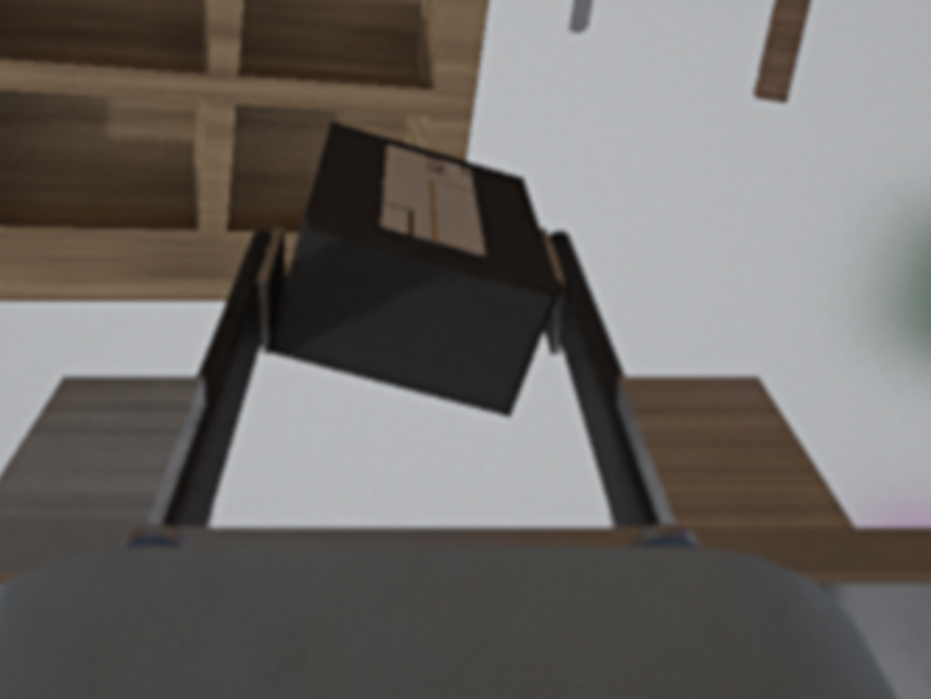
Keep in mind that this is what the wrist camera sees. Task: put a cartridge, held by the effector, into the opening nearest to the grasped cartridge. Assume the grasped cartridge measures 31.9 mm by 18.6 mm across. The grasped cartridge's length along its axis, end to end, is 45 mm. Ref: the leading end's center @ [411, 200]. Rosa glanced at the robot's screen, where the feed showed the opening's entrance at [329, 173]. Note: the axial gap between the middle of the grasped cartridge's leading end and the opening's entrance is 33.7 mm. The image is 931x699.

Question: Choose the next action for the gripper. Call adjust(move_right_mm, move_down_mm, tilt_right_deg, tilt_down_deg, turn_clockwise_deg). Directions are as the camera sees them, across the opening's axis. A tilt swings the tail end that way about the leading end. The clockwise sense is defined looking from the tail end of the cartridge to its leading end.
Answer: adjust(-5.7, 4.5, 17, -1, -9)
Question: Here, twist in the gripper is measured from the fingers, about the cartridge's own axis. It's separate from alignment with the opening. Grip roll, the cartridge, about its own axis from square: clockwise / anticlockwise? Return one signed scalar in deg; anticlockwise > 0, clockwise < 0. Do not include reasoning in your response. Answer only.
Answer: -17
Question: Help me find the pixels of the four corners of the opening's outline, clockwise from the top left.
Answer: [235, 104], [430, 116], [414, 235], [226, 231]
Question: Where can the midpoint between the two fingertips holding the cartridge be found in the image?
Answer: [410, 262]
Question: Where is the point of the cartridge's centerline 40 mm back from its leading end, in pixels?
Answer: [411, 306]
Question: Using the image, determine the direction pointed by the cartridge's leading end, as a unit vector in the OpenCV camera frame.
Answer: [0.00, -0.36, 0.93]
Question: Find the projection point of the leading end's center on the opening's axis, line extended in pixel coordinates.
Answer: [377, 230]
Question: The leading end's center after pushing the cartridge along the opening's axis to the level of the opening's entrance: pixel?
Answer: [358, 148]
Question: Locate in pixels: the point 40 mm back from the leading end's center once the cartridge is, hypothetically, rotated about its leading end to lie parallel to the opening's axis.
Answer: [505, 294]
